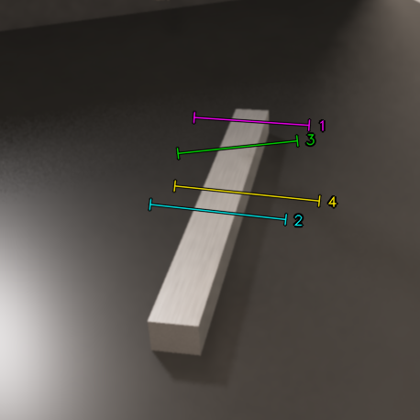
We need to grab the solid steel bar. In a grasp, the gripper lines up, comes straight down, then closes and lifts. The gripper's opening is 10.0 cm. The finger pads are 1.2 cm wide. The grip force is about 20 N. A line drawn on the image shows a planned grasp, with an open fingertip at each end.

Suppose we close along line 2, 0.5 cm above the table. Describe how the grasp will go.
It's held firmly, and lifts cleanly.
